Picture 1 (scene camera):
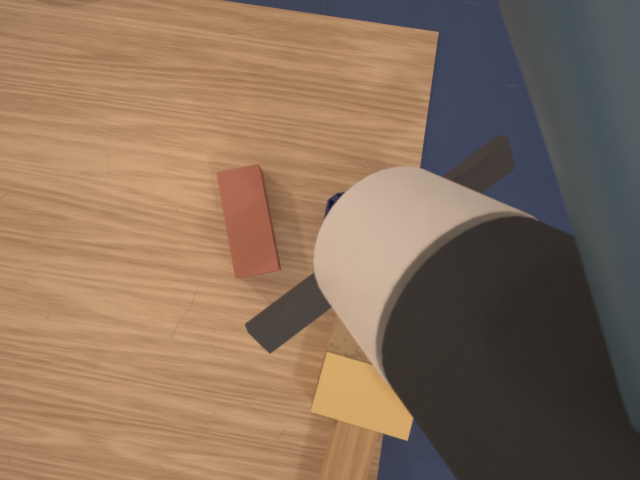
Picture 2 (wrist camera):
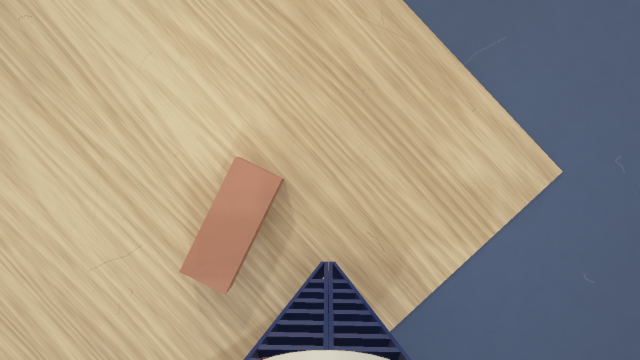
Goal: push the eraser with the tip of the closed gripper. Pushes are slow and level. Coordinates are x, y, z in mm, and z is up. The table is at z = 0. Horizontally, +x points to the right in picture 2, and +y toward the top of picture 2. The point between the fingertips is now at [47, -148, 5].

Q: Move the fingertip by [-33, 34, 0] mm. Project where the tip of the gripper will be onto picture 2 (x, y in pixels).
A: [245, 184]

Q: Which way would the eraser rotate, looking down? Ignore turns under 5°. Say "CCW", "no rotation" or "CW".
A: CCW

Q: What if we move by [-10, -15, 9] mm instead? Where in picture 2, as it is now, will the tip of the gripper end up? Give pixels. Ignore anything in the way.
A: [302, 313]

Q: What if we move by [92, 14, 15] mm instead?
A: [583, 241]

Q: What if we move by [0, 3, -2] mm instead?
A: [328, 260]
